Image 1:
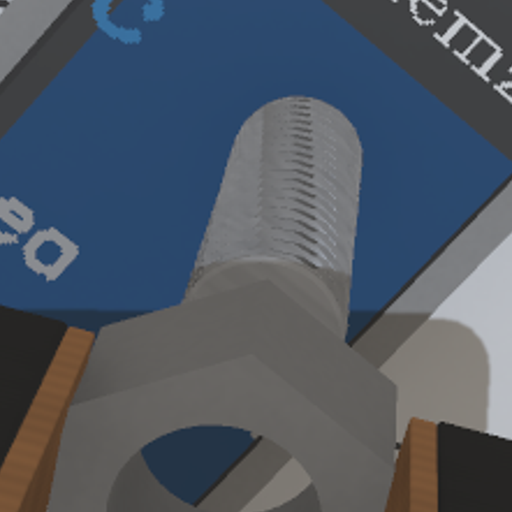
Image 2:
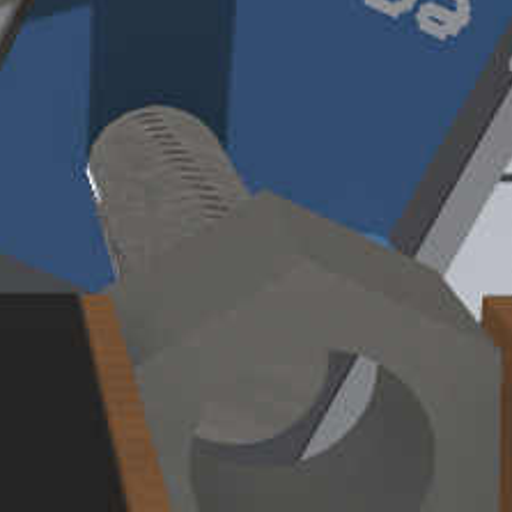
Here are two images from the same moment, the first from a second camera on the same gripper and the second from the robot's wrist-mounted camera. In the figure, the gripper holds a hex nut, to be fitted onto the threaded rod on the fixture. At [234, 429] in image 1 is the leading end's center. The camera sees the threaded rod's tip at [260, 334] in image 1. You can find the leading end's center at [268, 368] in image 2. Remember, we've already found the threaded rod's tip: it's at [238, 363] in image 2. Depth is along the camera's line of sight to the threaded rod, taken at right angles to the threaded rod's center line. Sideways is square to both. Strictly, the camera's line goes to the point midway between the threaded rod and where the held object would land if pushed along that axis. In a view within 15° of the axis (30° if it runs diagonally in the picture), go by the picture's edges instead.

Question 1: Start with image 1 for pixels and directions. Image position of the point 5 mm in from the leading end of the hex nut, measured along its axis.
[225, 472]
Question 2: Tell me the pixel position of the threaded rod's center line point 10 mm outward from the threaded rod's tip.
[244, 409]
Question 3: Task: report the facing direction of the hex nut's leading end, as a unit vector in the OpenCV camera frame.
[-0.03, -0.26, 0.96]
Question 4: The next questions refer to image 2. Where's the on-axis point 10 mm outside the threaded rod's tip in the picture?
[274, 447]
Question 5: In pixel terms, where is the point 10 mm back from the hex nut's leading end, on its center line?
[311, 460]
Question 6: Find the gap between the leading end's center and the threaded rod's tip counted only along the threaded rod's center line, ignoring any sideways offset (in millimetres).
7.0
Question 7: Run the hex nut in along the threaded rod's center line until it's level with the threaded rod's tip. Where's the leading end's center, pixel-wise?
[243, 314]
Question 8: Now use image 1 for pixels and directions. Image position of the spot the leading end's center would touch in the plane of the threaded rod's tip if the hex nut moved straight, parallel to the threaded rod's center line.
[246, 376]
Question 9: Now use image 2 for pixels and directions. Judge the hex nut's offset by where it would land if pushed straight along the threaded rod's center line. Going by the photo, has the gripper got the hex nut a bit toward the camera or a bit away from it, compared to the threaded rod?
A bit toward the camera, 3.0 mm.
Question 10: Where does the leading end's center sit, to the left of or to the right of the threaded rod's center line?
Right
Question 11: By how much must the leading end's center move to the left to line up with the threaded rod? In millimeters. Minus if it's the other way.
1.5
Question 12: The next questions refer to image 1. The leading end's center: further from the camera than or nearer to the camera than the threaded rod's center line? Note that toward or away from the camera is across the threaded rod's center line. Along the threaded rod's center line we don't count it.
Further
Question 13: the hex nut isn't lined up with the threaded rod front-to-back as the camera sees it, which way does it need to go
forward, toward the camera
